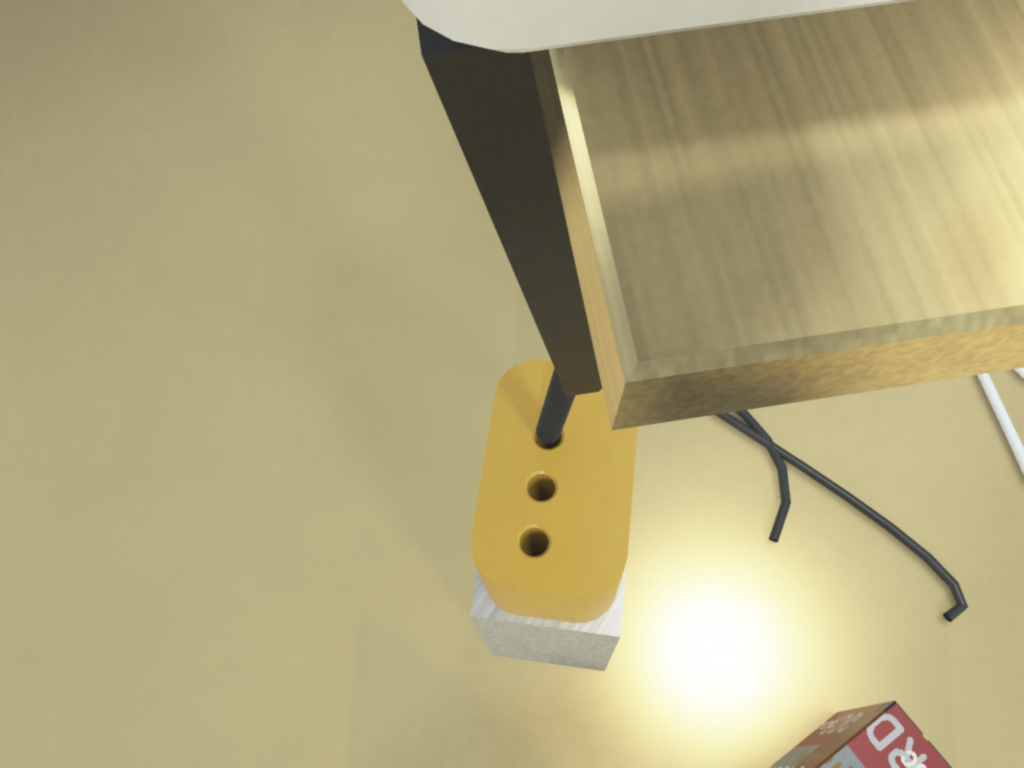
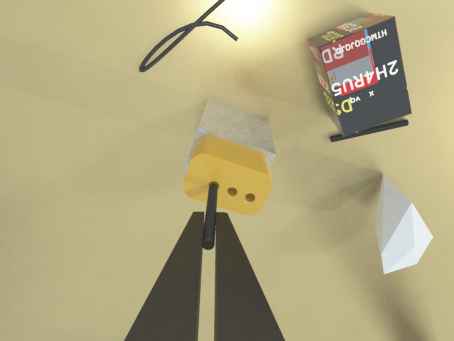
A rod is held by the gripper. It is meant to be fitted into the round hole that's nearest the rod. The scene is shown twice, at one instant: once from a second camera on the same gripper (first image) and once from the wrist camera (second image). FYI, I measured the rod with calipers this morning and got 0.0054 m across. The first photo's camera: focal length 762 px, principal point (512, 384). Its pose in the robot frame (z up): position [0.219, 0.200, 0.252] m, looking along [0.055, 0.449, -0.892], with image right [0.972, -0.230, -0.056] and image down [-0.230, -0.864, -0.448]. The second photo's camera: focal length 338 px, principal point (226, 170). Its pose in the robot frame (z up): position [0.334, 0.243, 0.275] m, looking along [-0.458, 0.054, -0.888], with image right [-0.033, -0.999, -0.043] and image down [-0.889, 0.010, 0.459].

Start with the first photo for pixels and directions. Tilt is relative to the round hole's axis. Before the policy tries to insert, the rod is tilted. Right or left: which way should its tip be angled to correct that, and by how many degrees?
Right, 8 degrees
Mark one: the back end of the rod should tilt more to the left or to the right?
left
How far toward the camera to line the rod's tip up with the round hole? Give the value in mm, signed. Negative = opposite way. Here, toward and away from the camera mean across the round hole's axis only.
0.0
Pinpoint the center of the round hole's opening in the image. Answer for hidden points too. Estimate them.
(547, 435)
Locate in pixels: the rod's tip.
(548, 432)
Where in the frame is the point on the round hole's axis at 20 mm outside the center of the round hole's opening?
(546, 394)
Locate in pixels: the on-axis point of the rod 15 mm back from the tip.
(557, 403)
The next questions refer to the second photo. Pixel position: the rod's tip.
(213, 187)
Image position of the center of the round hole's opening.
(213, 186)
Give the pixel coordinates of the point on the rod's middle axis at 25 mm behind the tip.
(211, 205)
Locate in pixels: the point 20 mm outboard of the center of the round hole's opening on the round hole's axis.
(210, 204)
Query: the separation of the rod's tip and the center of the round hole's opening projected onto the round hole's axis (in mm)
1.7
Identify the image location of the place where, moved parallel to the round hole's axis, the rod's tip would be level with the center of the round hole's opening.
(213, 186)
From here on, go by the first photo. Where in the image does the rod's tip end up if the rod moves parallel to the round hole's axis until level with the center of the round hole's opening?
(548, 435)
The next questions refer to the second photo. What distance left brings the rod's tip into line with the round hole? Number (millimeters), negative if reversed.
0.0
